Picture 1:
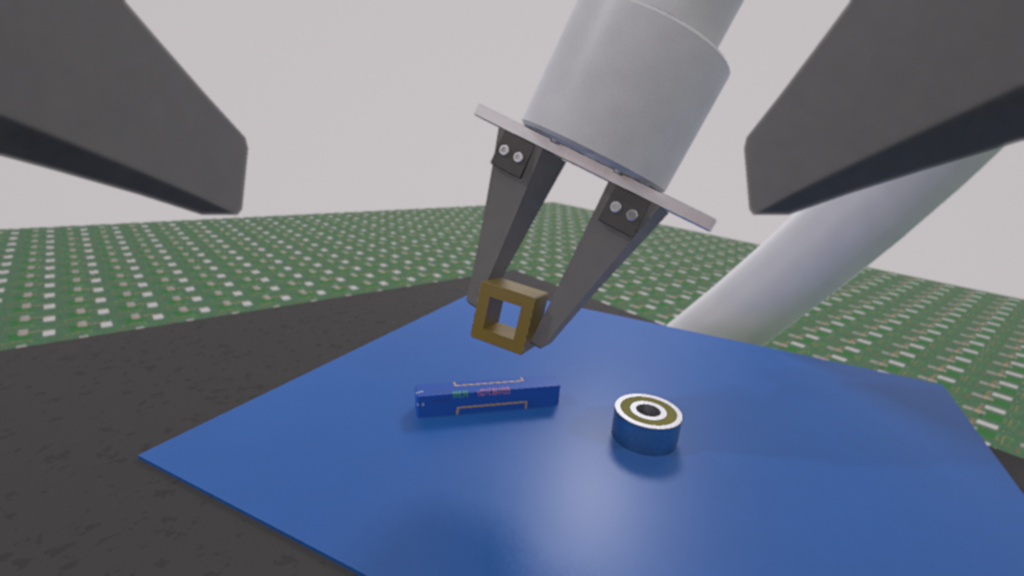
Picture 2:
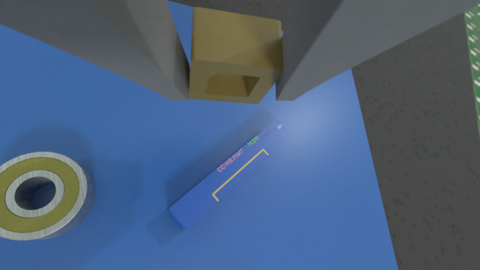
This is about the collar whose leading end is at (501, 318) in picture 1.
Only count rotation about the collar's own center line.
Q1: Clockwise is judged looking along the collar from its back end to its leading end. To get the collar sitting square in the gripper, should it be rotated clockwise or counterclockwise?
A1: counterclockwise

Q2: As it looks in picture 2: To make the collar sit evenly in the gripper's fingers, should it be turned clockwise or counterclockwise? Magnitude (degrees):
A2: counterclockwise, 13°

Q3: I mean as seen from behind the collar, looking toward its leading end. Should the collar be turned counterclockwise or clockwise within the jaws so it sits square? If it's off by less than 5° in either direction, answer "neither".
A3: counterclockwise

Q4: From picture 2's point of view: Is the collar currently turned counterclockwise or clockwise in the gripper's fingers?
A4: clockwise

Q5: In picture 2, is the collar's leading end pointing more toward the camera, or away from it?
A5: away
